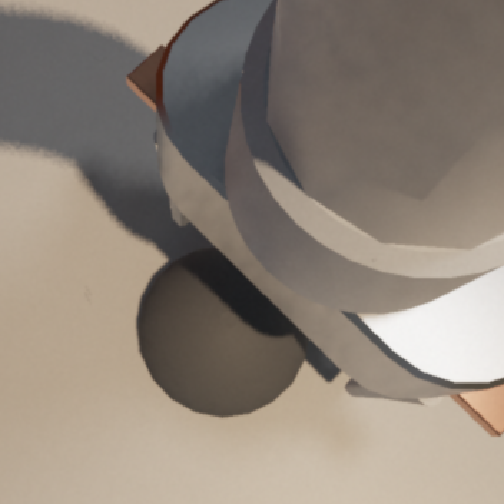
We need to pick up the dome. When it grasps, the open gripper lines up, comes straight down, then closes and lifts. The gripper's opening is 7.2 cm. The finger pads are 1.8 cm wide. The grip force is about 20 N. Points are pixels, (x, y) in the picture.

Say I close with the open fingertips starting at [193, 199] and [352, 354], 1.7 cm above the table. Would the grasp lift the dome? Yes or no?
No
